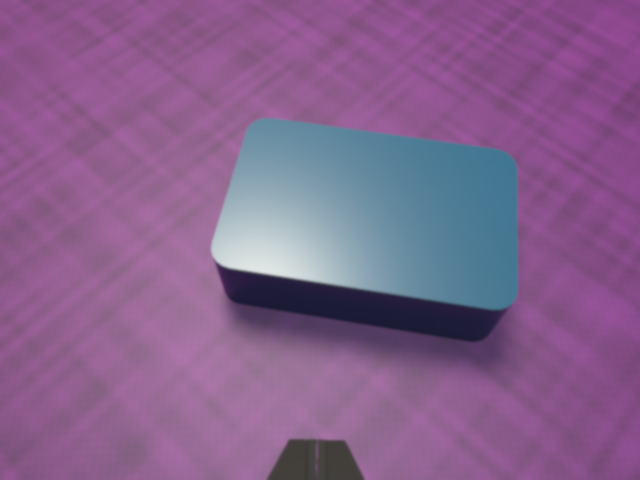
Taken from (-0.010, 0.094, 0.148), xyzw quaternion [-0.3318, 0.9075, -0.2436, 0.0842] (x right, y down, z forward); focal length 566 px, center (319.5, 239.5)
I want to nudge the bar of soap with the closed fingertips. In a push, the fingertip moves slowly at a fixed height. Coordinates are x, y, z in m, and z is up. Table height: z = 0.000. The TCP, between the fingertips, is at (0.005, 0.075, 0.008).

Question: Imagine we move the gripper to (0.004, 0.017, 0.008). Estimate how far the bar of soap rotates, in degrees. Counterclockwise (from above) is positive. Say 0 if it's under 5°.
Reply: 20

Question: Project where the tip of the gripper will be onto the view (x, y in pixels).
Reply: (459, 281)
